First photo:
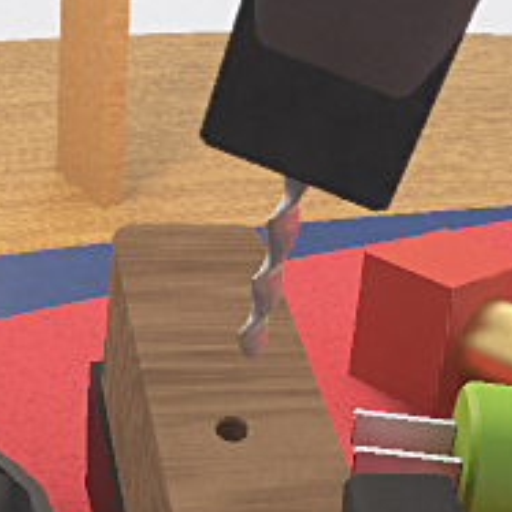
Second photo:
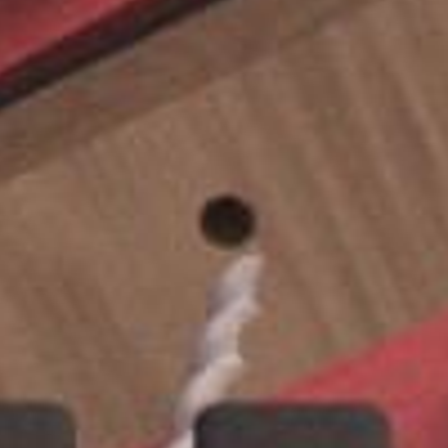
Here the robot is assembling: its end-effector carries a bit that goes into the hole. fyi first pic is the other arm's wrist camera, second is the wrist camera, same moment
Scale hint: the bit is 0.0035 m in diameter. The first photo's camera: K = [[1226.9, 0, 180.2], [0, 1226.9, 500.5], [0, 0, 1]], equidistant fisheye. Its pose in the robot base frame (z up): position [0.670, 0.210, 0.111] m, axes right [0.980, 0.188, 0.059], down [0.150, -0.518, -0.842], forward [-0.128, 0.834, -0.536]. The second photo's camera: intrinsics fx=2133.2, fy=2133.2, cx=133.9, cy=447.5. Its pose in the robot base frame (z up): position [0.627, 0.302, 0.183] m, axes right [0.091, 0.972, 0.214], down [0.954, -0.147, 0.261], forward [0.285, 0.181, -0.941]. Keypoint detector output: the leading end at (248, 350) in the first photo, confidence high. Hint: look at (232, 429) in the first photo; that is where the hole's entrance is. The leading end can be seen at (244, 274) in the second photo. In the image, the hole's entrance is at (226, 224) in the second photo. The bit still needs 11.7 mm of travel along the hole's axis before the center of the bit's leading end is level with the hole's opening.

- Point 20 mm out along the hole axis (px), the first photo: (256, 295)
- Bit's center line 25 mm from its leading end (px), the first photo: (292, 188)
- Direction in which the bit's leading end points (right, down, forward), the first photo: [-0.13, 0.55, 0.82]
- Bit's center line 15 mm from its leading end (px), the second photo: (215, 368)
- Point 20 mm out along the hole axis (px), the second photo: (239, 312)
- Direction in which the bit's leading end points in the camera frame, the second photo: [0.16, -0.44, 0.88]
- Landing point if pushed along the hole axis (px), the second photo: (236, 225)
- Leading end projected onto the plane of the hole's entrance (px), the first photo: (234, 425)
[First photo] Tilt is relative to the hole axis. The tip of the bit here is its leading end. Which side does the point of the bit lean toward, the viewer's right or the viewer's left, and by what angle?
The viewer's left, 3°
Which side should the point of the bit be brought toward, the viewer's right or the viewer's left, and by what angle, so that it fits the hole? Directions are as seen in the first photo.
The viewer's right, 3°
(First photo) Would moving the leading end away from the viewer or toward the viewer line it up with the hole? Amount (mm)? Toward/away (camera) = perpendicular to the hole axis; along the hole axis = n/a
Toward, 0.7 mm
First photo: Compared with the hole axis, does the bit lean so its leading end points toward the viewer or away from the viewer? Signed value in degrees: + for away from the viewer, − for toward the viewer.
10
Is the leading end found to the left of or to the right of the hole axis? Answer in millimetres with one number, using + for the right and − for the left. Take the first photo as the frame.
0.2
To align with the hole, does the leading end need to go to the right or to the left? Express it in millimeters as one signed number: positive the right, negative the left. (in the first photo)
-0.2
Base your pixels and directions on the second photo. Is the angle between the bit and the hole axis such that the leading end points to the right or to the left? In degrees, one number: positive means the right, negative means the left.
10
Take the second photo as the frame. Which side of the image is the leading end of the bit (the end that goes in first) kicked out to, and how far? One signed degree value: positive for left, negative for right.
-10°
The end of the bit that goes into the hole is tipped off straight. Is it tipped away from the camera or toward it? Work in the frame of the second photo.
toward
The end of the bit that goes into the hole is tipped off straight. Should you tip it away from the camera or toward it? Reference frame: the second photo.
away
